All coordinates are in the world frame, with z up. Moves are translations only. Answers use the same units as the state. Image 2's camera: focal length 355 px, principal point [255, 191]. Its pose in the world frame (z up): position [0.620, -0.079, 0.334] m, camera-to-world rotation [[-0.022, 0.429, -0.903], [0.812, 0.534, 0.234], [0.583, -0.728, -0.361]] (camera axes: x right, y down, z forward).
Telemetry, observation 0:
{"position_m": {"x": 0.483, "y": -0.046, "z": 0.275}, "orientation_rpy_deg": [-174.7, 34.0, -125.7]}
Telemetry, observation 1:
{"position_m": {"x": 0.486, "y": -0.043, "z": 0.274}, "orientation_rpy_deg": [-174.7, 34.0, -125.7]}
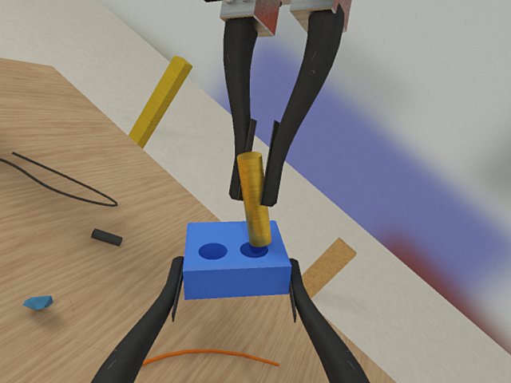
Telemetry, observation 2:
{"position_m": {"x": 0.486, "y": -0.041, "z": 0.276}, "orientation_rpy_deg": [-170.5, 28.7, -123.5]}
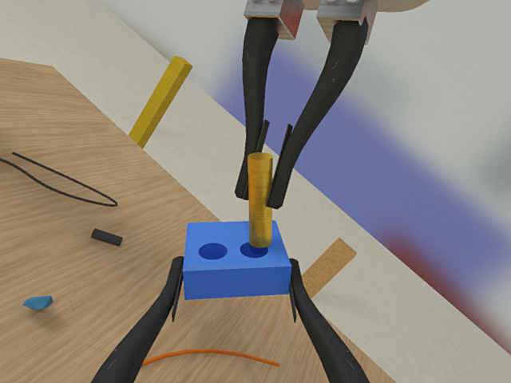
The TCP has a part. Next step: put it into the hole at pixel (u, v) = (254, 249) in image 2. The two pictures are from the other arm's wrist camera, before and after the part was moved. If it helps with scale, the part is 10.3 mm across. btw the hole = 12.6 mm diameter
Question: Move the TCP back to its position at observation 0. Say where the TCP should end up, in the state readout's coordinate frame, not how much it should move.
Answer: {"x": 0.483, "y": -0.046, "z": 0.275}

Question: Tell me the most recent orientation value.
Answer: [-170.5, 28.7, -123.5]

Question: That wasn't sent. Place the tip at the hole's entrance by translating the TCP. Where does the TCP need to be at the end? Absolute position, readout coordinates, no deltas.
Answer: {"x": 0.492, "y": -0.043, "z": 0.274}
